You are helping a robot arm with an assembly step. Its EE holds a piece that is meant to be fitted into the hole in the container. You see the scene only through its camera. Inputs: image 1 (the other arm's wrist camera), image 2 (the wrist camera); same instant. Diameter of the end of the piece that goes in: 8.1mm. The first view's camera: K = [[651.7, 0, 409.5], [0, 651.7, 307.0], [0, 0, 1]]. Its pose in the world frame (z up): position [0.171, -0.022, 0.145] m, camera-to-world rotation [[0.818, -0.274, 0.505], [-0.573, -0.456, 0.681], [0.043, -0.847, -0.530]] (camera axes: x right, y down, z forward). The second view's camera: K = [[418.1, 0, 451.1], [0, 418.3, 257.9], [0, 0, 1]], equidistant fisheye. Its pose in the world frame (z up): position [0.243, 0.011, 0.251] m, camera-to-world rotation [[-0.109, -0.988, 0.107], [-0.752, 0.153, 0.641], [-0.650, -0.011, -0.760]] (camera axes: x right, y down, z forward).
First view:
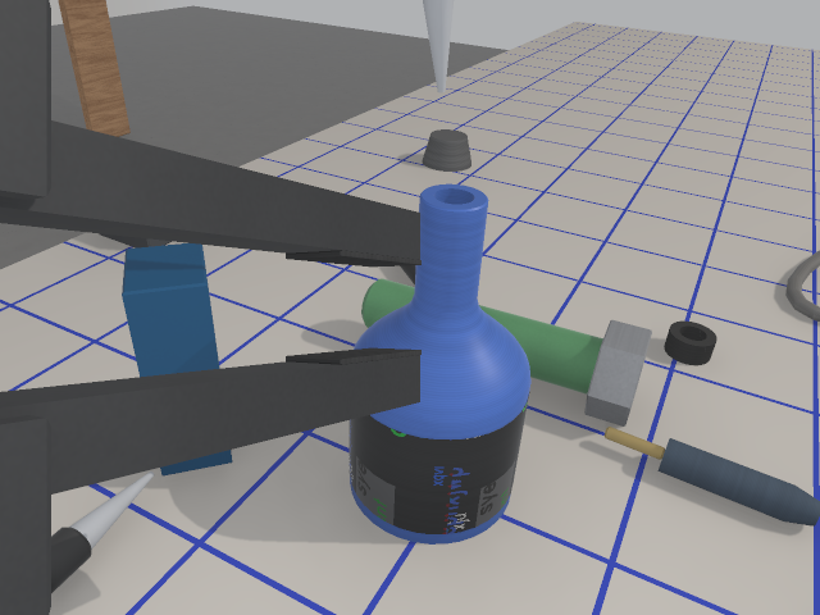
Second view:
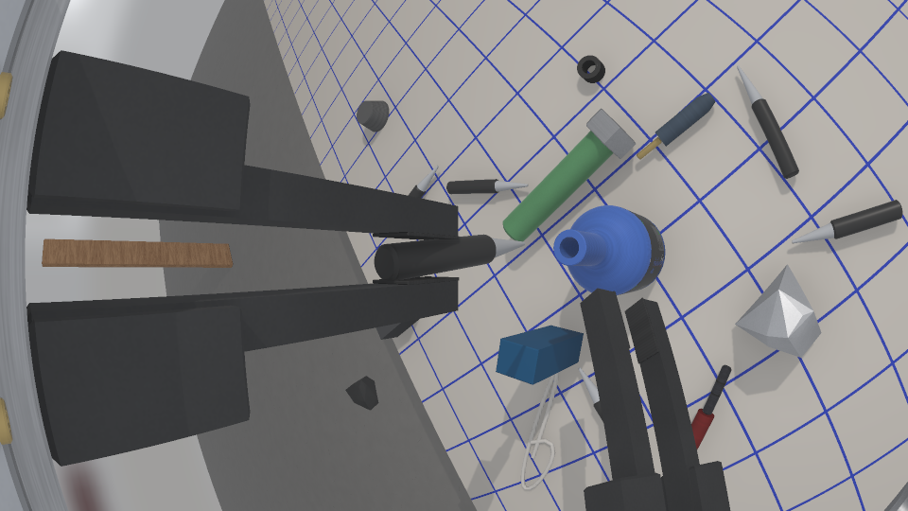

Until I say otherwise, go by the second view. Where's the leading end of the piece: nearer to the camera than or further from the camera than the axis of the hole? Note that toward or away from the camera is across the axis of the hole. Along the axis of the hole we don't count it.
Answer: further
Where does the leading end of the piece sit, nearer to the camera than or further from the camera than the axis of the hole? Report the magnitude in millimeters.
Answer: 10.8 mm further
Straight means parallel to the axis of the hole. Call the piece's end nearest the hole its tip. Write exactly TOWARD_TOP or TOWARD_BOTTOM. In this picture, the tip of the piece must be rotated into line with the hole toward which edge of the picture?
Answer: TOWARD_BOTTOM
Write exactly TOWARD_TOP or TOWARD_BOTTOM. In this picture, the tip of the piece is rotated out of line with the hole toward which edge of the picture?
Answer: TOWARD_TOP
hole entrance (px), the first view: (454, 196)
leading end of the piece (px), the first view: (441, 91)
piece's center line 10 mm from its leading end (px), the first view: (439, 43)
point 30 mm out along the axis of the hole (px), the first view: (466, 55)
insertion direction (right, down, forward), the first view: [-0.04, 0.85, 0.53]
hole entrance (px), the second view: (569, 247)
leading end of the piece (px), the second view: (523, 243)
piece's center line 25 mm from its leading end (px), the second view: (485, 249)
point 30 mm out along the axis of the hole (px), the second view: (535, 244)
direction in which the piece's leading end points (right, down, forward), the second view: [0.65, -0.10, 0.75]
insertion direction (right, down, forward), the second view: [0.65, 0.01, 0.76]
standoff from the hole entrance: 20.3 mm
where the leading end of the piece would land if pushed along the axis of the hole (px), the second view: (546, 245)
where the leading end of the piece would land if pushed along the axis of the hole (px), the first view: (435, 179)
